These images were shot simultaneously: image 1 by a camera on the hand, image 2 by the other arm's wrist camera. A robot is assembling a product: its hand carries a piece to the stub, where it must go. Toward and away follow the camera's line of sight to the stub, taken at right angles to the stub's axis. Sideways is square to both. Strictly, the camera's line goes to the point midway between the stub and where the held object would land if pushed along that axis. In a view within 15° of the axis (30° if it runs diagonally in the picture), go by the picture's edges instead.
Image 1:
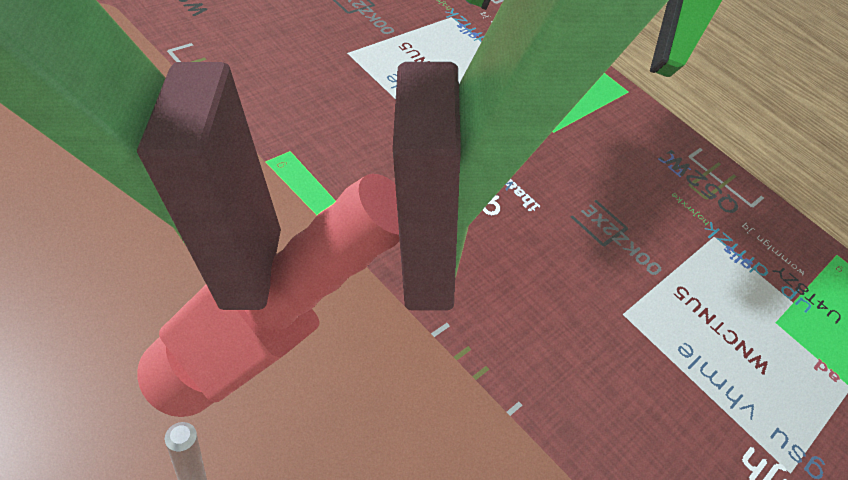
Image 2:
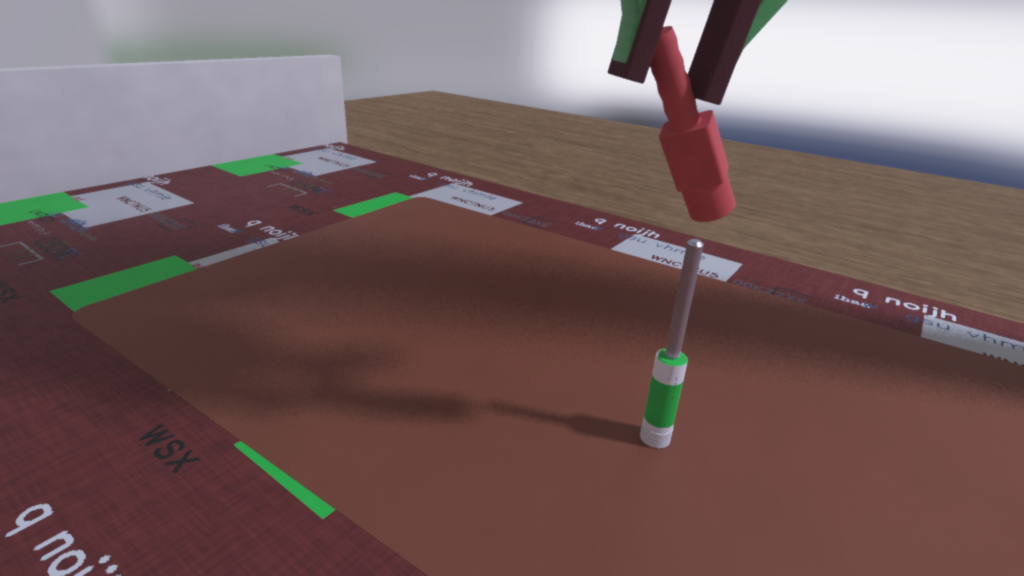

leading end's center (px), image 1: (179, 376)
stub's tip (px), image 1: (180, 434)
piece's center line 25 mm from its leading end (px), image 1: (244, 322)
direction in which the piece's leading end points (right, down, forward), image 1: [-0.65, 0.47, 0.59]
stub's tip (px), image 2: (695, 240)
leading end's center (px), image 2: (712, 209)
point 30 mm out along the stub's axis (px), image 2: (712, 159)
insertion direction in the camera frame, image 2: [-0.05, 0.89, 0.44]
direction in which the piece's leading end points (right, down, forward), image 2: [0.43, 0.75, 0.50]
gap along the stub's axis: 14.2 mm
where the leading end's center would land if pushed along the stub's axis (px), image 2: (703, 246)
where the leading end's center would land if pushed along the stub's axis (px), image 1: (186, 406)
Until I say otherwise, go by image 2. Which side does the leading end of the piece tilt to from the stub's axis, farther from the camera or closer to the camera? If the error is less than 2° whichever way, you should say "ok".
farther
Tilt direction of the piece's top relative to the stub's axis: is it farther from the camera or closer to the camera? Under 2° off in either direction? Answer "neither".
closer
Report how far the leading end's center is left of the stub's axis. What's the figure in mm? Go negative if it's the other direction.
-3.2
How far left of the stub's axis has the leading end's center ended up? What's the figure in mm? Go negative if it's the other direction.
-3.2
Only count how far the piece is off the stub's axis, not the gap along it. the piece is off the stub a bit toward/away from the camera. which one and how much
toward, 4.8 mm
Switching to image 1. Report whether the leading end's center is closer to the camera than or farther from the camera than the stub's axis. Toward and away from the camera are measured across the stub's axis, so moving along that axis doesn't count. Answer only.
farther
